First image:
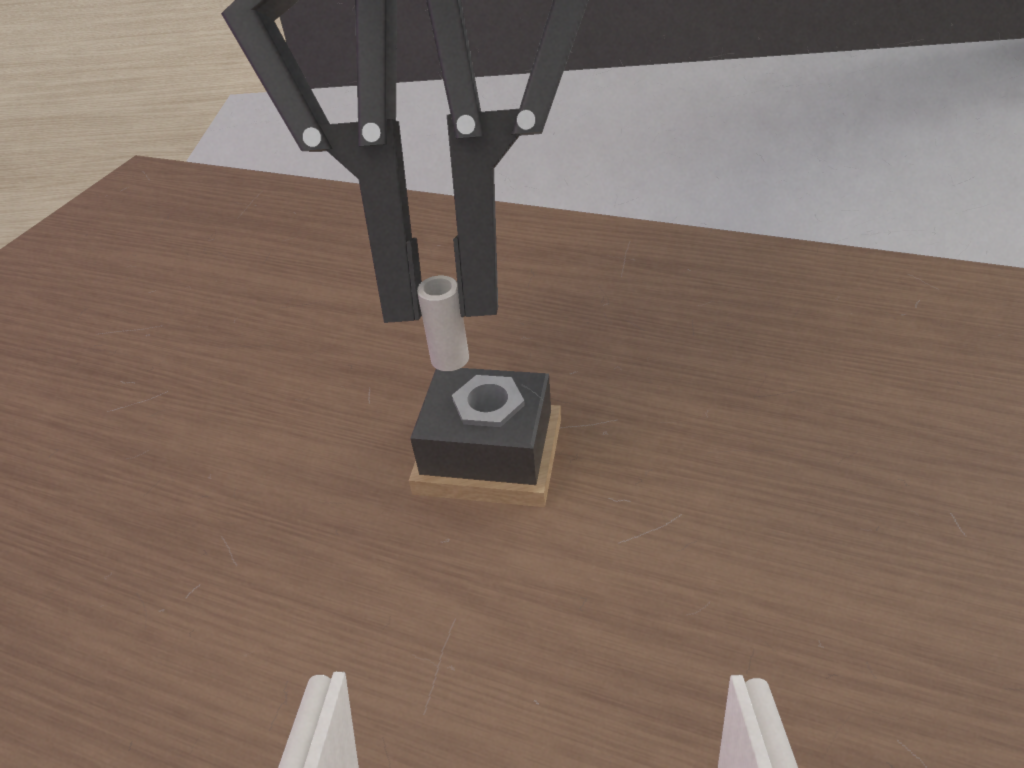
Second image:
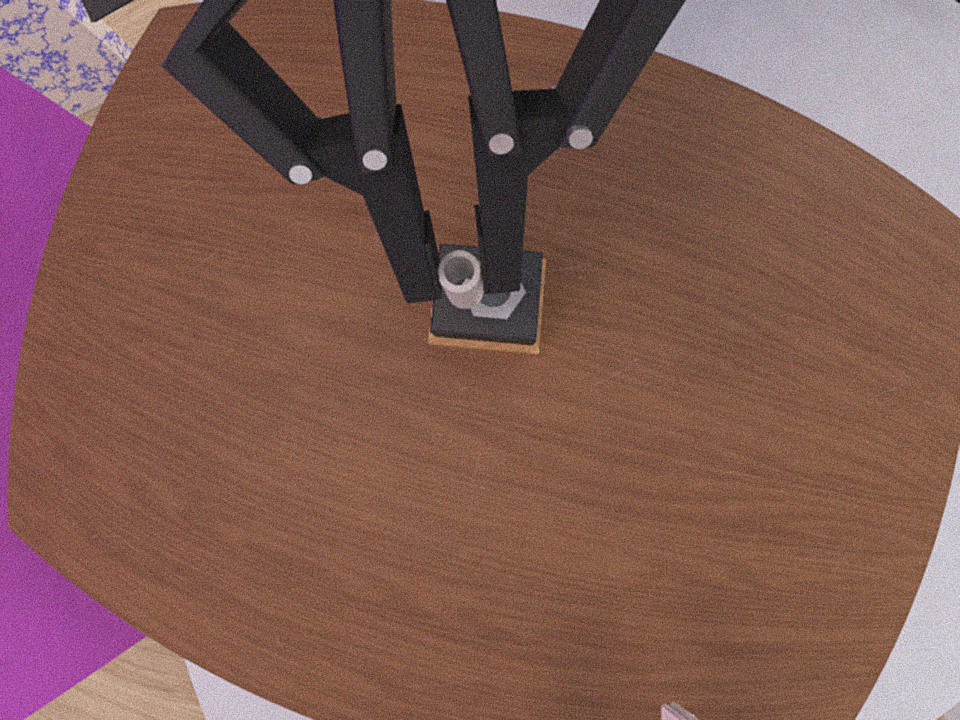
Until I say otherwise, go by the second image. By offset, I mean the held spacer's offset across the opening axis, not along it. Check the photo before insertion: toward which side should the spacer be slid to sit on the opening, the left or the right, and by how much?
The right, 8.6 mm

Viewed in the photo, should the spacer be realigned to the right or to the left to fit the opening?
Right

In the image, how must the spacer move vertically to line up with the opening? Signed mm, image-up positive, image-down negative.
+4.7 mm

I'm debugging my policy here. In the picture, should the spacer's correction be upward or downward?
Upward

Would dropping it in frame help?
No
